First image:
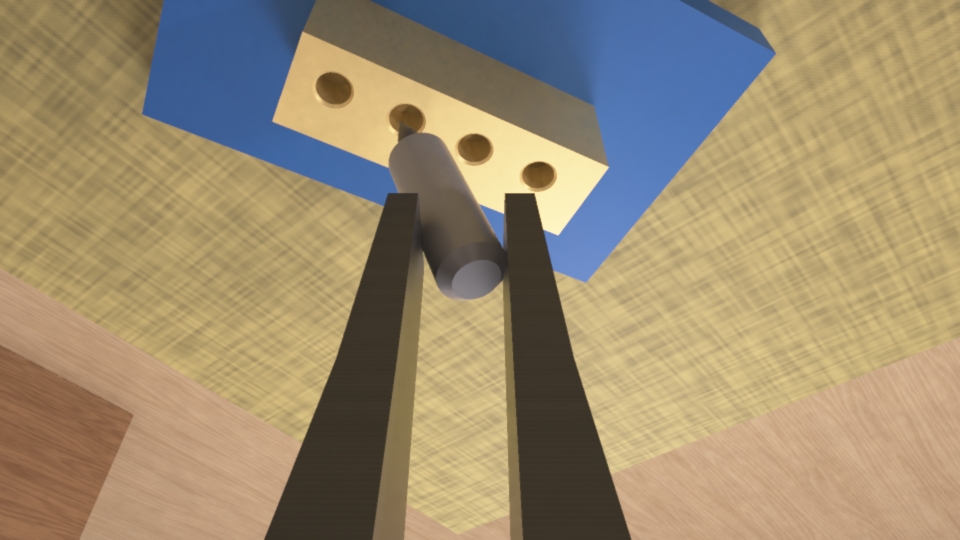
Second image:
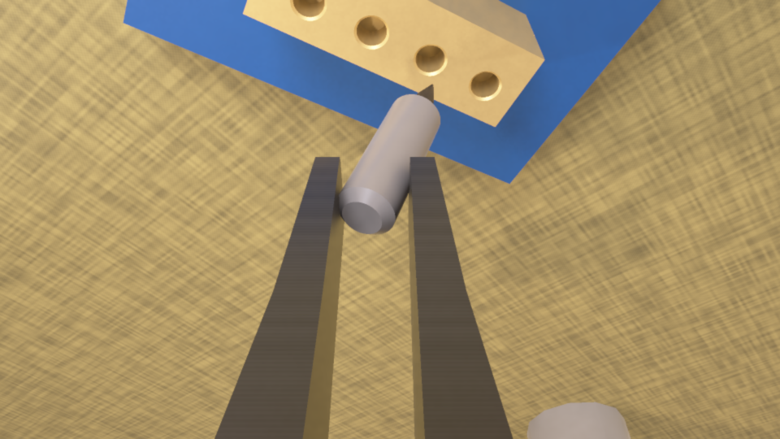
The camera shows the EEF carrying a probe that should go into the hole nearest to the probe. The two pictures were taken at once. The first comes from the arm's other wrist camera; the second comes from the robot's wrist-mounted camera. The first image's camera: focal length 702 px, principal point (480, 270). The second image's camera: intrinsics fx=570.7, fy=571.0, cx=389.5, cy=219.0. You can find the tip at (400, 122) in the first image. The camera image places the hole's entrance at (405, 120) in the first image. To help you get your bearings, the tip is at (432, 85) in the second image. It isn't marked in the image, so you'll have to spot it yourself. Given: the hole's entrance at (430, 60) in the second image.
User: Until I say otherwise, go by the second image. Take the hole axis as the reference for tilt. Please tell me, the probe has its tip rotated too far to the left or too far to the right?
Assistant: Too far to the right.

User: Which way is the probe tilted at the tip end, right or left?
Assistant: Right

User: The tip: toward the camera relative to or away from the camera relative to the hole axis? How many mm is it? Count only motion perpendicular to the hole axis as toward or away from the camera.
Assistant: 3 mm away

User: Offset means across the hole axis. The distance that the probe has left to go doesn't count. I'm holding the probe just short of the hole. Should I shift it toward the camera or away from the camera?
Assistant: I should shift it toward the camera.
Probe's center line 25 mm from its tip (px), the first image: (432, 188)
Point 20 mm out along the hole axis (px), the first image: (398, 173)
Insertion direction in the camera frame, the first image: [0.00, -0.68, 0.74]
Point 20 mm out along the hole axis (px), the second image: (434, 101)
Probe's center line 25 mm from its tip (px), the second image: (402, 140)
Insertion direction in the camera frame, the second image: [0.00, -0.68, 0.74]
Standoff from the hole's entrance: 7 mm
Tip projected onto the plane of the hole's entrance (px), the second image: (430, 72)
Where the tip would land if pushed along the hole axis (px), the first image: (403, 106)

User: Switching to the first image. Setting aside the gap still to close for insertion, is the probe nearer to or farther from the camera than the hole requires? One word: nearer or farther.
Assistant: nearer

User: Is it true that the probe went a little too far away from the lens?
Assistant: No
